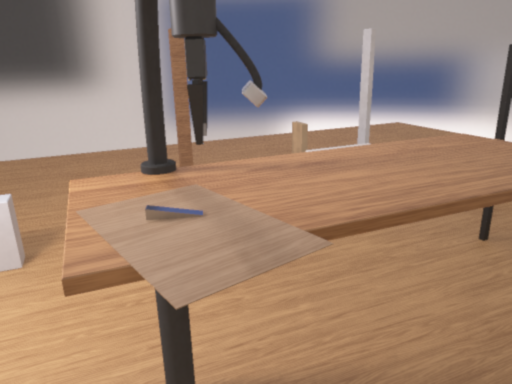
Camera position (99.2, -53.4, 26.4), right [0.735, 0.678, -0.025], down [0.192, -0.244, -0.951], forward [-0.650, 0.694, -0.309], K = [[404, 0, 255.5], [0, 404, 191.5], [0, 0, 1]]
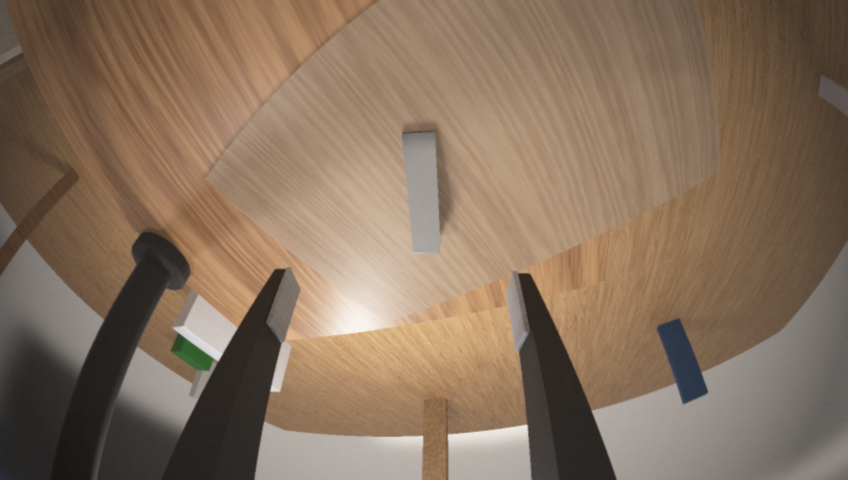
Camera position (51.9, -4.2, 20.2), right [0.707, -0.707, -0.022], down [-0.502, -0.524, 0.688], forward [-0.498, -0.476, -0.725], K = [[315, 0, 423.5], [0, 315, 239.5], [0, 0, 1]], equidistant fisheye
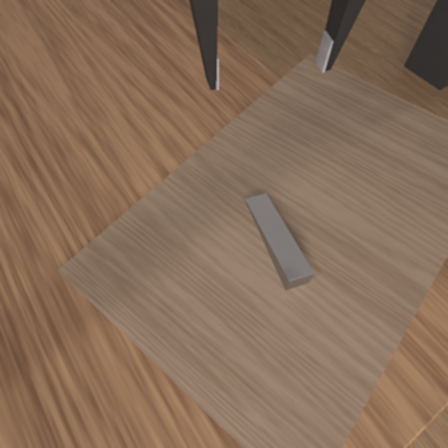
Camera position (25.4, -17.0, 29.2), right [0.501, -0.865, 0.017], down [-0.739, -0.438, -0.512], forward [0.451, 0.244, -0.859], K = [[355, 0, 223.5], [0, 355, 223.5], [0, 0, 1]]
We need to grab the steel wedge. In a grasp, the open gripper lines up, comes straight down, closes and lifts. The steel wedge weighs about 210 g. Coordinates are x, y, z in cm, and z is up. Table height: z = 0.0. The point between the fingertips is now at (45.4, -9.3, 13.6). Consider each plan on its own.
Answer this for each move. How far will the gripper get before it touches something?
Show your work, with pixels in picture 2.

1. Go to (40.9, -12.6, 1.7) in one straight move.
Path of the gripper's tip: (399, 281) to (404, 201)
Height above the table: 13.6 cm to 1.7 cm
Nothing is in the way.
Answer: All the way

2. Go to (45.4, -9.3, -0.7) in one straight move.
Path of the gripper's tip: (399, 281) to (416, 118)
Height above the table: 13.6 cm to -0.7 cm
After 13.7 cm, a finger hits the table at (471, 114).
Answer: About 13.7 cm

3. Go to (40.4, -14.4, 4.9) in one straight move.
Path of the gripper's tip: (399, 281) to (416, 248)
Height above the table: 13.6 cm to 4.9 cm
Nothing is in the way.
Answer: All the way
